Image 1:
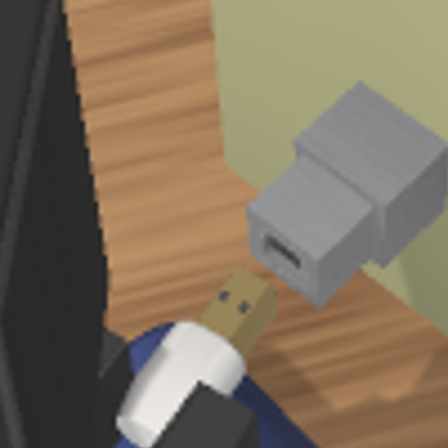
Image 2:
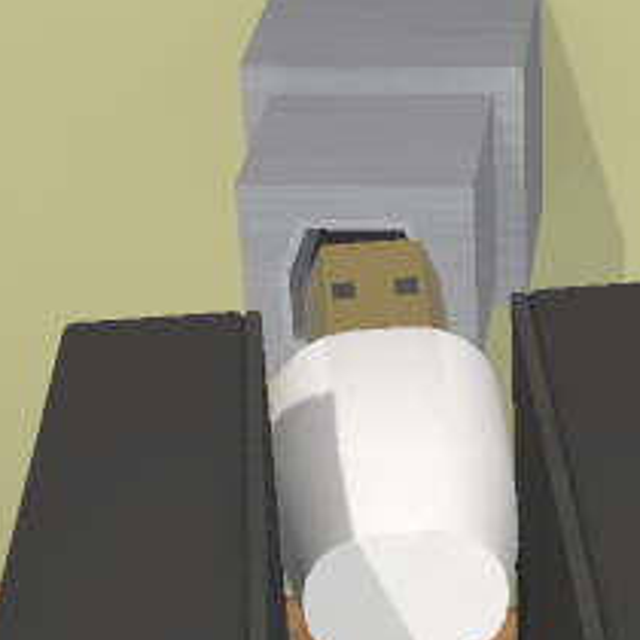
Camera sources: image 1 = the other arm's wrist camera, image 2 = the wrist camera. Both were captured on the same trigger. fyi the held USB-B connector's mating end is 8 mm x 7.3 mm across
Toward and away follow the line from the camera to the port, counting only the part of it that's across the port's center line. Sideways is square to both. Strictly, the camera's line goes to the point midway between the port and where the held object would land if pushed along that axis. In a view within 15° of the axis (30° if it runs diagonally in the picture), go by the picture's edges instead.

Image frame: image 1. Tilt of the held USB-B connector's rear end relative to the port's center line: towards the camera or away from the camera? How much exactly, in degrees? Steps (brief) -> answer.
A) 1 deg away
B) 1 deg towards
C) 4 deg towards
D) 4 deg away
If it were straight, the held USB-B connector would be seen about 69° from end-on
It's seen about 65° from end-on
Its rear end leans 69 - 65 = 4° towards the camera, so its tip points away from the camera
Answer: C
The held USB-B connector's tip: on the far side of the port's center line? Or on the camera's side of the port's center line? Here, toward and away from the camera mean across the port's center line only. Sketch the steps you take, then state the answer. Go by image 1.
Image 1: tip at (255, 286), port at (282, 257)
Image 2: tip at (372, 294), port at (358, 285)
Let g be the gap along the axis, d the offset away from image 1's camera, and s the offset downward in image 1
s ≈ 0.3 mm
In image 1 it looks 5.8 mm out along the axis: 0.93 g + 0.37 d = 5.8
In image 2 it looks 0.3 mm out along the axis: 0.52 g + 0.85 d + 0.11 s = 0.3
Solving: g = 8.1 mm, d = -4.6 mm
Answer: Camera's side
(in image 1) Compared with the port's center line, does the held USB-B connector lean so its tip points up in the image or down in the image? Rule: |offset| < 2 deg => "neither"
Up
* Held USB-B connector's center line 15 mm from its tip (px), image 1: (200, 361)
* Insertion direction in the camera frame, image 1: [0.68, -0.59, 0.43]
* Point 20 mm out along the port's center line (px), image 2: (307, 467)
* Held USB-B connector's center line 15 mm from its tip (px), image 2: (387, 435)
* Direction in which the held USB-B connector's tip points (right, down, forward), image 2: [0.00, -0.53, 0.85]
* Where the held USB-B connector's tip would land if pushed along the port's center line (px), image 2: (390, 227)
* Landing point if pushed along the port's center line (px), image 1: (292, 251)
